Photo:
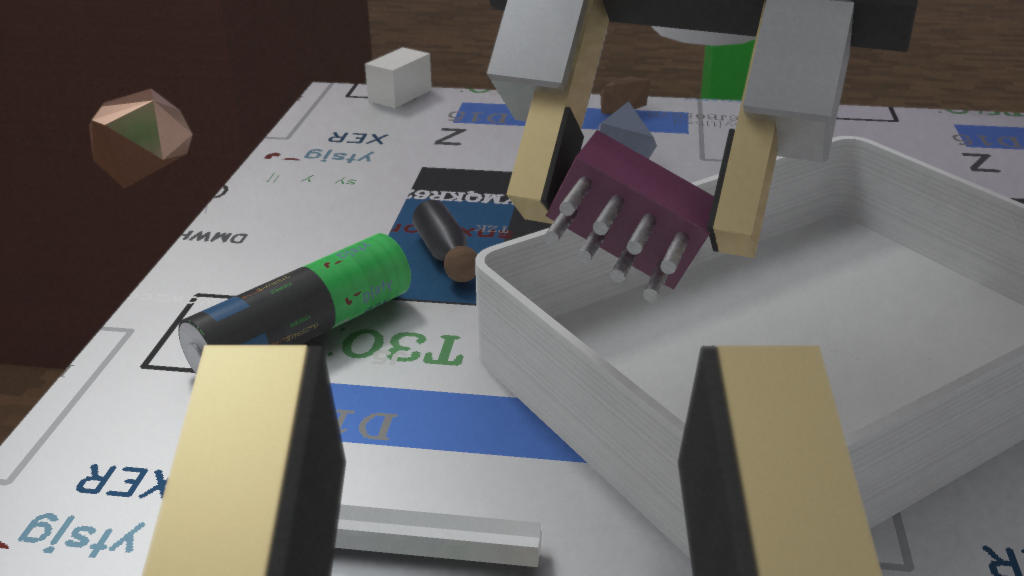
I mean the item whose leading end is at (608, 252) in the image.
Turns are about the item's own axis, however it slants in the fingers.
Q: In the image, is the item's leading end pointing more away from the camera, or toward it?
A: Toward

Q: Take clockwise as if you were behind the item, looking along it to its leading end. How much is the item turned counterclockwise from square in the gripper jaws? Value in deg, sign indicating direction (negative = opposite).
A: 24

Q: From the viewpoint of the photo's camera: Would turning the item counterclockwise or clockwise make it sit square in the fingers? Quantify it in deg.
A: Counterclockwise, 24°
